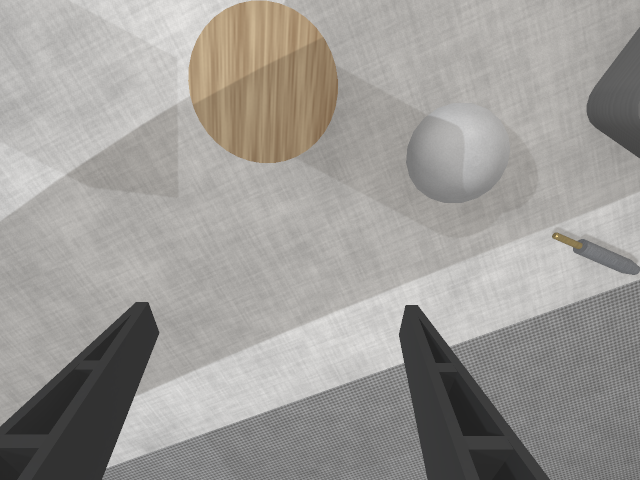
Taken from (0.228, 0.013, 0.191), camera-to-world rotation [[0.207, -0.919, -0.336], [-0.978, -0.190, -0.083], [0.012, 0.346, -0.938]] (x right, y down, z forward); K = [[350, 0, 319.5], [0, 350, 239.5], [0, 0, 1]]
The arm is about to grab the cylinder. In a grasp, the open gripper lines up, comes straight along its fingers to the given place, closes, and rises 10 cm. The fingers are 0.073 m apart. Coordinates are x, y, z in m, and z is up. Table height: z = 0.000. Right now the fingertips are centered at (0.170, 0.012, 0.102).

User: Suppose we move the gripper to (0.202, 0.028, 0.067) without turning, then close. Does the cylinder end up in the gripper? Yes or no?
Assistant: No
